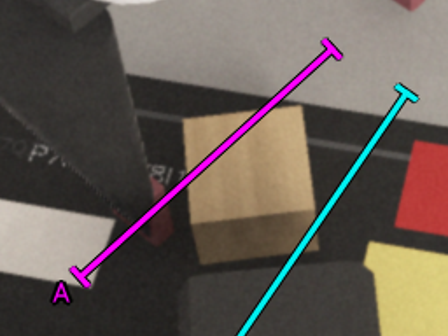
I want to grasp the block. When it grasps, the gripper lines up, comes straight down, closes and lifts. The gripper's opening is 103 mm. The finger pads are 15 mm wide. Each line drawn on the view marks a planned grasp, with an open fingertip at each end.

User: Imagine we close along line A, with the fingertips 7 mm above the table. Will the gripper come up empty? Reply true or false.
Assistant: true
